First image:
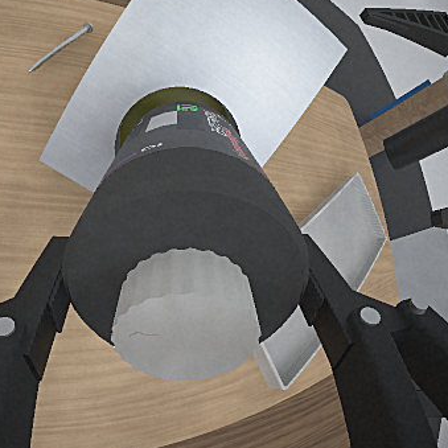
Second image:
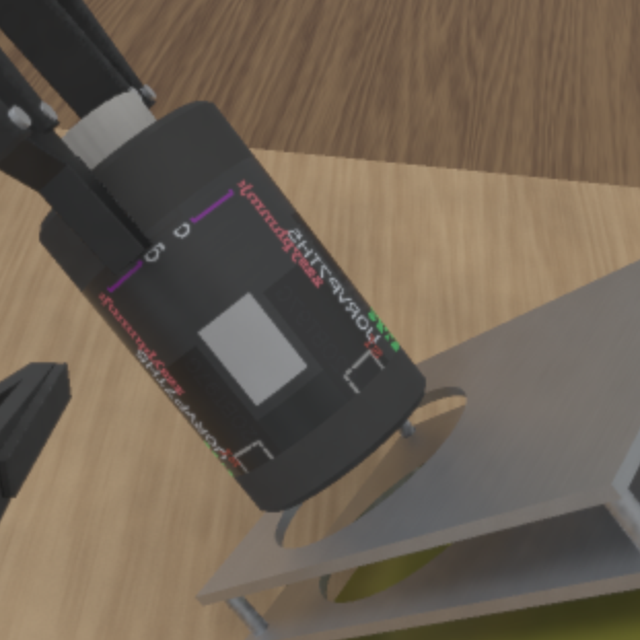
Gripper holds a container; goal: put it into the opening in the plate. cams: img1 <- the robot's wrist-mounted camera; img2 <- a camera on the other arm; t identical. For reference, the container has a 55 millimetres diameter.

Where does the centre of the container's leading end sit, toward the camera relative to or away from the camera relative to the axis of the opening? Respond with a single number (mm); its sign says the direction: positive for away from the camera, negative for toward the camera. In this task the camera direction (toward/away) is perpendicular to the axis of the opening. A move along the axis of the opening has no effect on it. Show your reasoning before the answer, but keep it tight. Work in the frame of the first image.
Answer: The first image: leading end at (183, 158), opening at (178, 151)
The second image: leading end at (346, 448), opening at (368, 464)
Let g be the gap along the axis, d the offset away from the first image's camera, and s the offset to the right in the first image
s ≈ 1.4 mm
In the first image it looks 3.8 mm out along the axis: 0.31 g + 0.95 d - 0.01 s = 3.8
In the second image it looks 6.9 mm out along the axis: 0.96 g + 0.02 d - 0.28 s = 6.9
Solving: g = 7.6 mm, d = 1.5 mm
Answer: 1.5
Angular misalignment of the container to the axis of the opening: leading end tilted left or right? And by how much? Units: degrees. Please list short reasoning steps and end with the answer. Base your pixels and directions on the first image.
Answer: Leading end at (183, 158)
50 mm back along its center line: (184, 209)
If it were straight, that would be at (194, 209)
The difference has a component of 9.8 px left
At about 3.11 px/mm, that's 9.8 / 3.11 = 3.2 mm
Its tail end leans asin(3.2 / 50) = 4° that way, so its leading end points right
Answer: right, 4 deg
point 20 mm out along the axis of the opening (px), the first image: (181, 165)
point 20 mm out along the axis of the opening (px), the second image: (320, 407)
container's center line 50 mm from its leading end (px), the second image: (225, 296)
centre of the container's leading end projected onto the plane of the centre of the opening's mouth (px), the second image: (363, 469)
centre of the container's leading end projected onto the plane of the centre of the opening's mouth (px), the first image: (182, 153)
